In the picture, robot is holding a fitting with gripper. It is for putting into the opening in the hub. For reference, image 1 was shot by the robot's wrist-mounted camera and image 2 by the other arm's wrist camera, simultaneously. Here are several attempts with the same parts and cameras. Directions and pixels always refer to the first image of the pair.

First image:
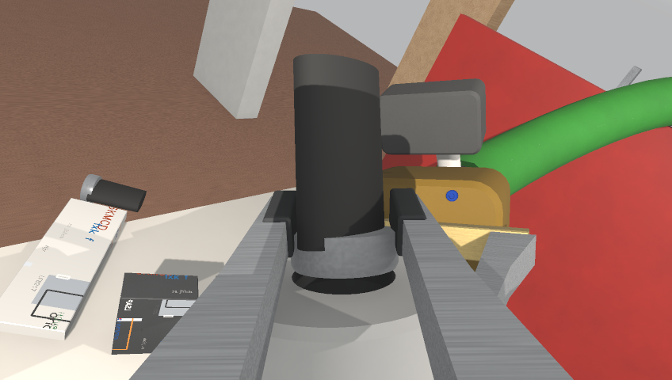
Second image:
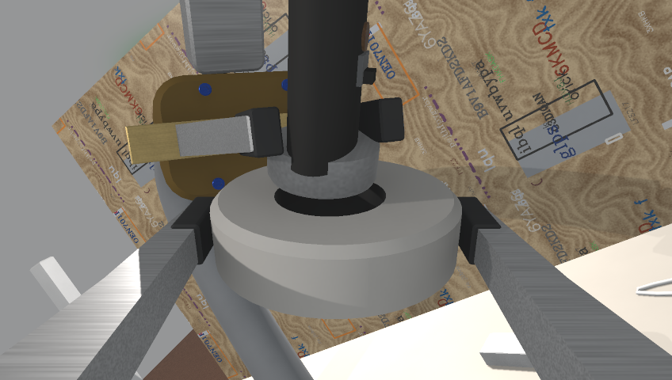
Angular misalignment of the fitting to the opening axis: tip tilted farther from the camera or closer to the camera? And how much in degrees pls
7° closer
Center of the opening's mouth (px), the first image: (343, 274)
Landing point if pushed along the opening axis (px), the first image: (345, 280)
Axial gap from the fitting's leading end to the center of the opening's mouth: 0.38 cm

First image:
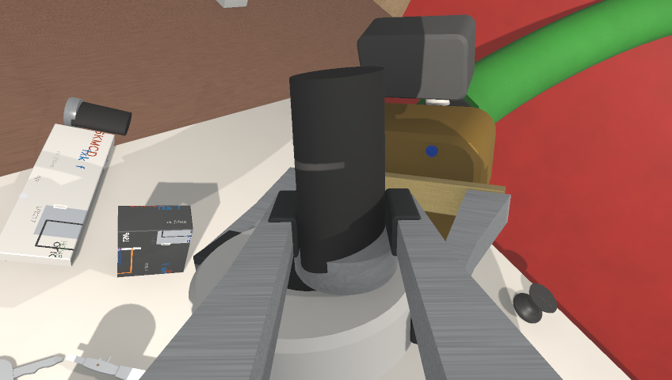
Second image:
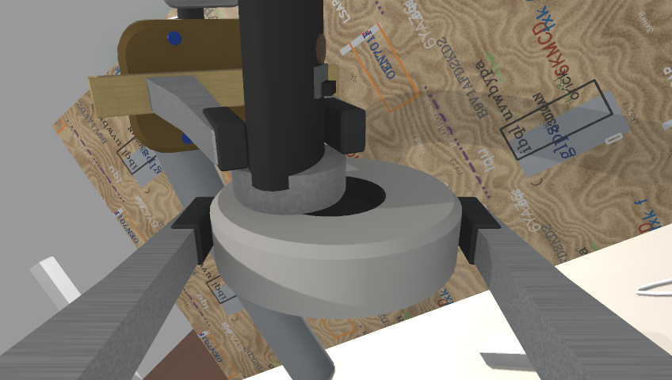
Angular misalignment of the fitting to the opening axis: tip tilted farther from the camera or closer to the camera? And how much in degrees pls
1° closer
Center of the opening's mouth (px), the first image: (313, 261)
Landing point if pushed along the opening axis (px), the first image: (346, 268)
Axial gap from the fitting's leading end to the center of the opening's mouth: 0.05 cm

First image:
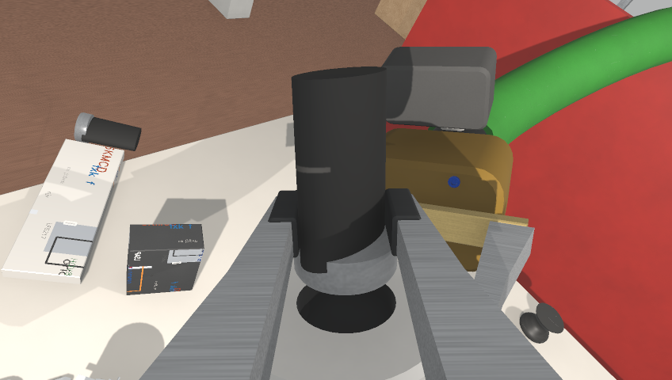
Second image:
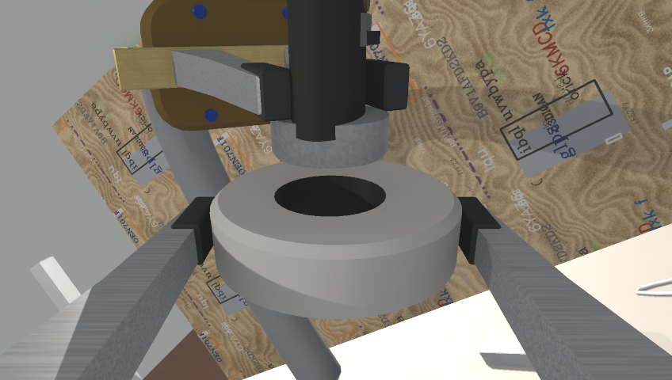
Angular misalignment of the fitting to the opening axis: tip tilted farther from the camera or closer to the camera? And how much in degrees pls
0°
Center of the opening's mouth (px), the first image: (346, 299)
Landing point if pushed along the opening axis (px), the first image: (346, 299)
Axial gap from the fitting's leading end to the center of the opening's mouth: 1.11 cm

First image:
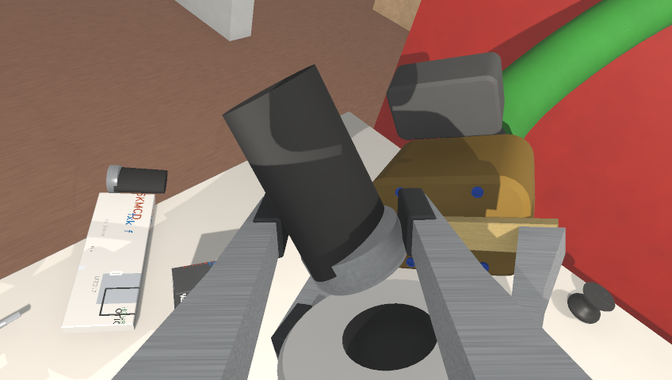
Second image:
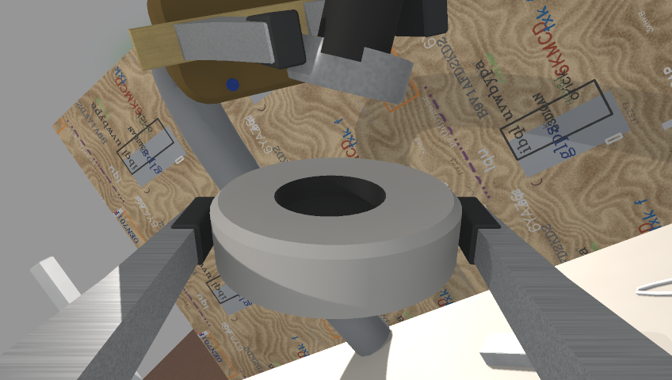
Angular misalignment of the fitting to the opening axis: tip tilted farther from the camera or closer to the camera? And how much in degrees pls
1° closer
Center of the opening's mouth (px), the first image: (389, 333)
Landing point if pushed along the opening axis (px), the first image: (376, 335)
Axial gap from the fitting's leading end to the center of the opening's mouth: 2.57 cm

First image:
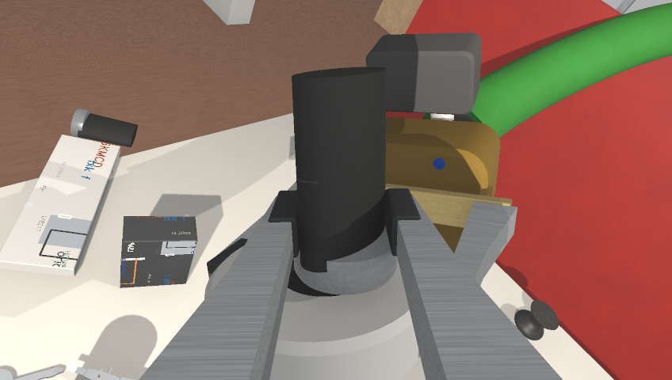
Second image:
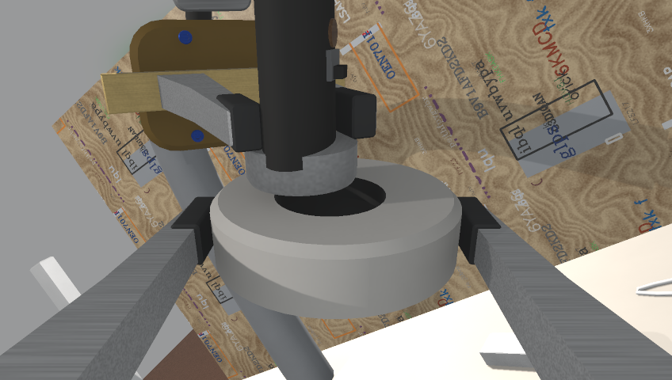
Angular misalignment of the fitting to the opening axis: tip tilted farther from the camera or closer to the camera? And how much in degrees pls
0°
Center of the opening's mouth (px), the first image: (326, 268)
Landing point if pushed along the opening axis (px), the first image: (345, 277)
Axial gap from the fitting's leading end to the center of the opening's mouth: 0.36 cm

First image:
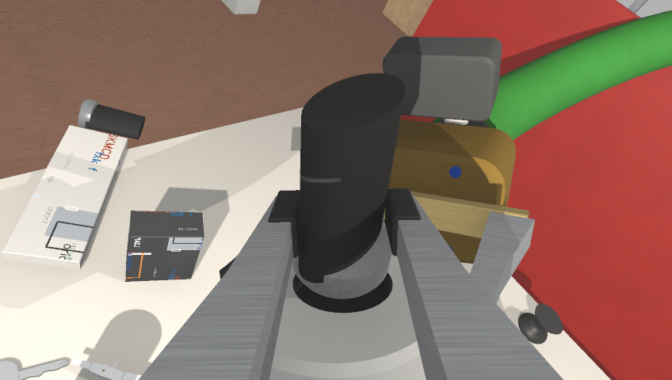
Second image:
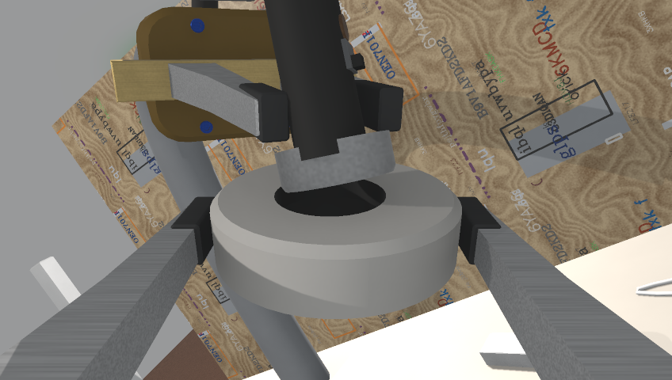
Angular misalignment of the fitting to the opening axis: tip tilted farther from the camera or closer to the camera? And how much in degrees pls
19° farther
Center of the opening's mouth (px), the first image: (342, 281)
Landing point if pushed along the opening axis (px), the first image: (340, 273)
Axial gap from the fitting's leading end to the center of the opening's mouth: 0.47 cm
